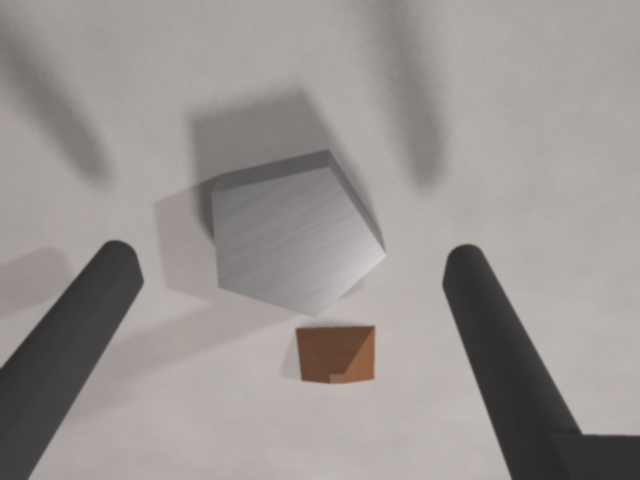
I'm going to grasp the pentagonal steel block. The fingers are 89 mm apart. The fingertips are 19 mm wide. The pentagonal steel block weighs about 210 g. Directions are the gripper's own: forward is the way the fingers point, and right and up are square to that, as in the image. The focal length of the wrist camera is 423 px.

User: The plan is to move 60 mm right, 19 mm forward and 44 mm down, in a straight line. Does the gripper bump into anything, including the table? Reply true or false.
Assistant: true

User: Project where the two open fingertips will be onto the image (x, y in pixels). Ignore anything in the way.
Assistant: [338, 333] and [571, 336]
